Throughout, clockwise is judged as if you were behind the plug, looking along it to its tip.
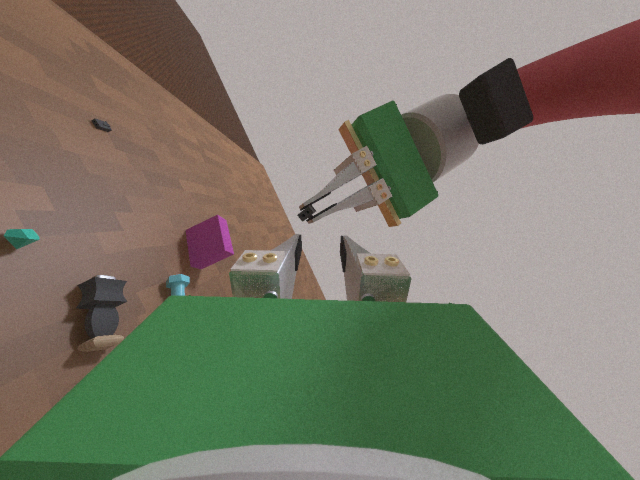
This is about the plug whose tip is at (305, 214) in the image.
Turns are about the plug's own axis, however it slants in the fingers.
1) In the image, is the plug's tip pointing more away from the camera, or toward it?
toward
